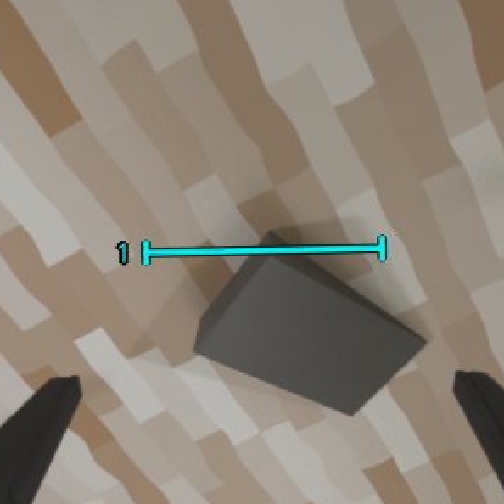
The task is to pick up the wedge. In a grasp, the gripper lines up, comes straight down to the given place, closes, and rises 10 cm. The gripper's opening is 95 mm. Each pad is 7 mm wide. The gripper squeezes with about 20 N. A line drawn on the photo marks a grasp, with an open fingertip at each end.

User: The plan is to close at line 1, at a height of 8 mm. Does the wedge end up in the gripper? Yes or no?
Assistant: No
